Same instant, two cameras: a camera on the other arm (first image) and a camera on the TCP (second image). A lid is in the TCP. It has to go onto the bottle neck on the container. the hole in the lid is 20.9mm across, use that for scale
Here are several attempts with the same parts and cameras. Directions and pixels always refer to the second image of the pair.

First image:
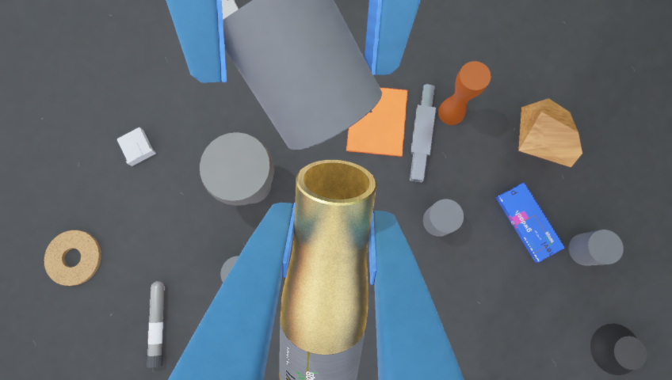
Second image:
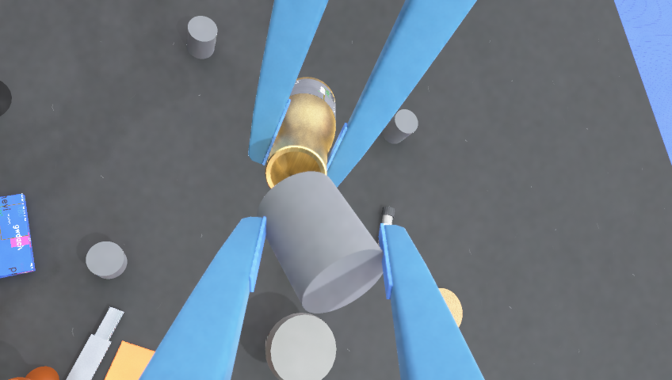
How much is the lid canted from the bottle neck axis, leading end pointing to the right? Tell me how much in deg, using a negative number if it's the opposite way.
-31

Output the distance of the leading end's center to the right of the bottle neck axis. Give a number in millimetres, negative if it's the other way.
1

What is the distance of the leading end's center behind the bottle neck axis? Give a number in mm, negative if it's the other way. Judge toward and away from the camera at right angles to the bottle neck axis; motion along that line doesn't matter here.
2

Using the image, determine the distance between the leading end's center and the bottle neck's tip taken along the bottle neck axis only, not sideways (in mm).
16 mm

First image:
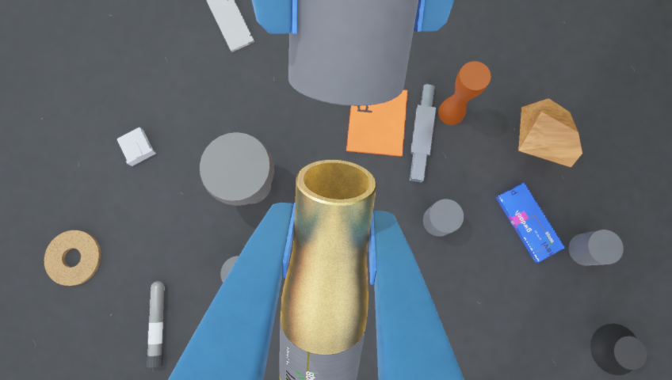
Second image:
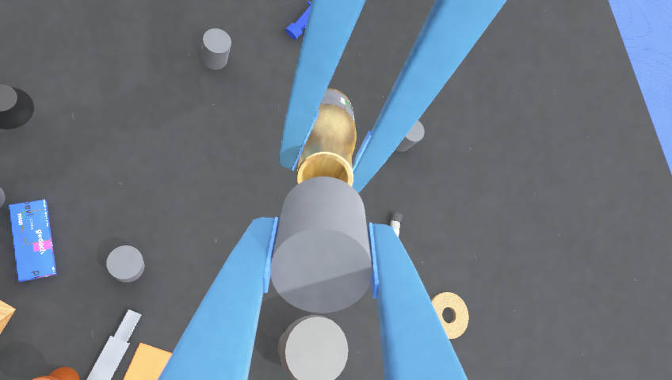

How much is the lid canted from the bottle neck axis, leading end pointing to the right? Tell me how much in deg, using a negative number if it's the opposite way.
0

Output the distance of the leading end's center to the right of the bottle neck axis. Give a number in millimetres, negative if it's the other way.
0

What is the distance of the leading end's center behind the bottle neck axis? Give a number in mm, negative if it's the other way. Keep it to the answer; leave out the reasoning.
0

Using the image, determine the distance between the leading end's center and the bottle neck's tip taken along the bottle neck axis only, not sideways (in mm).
26 mm
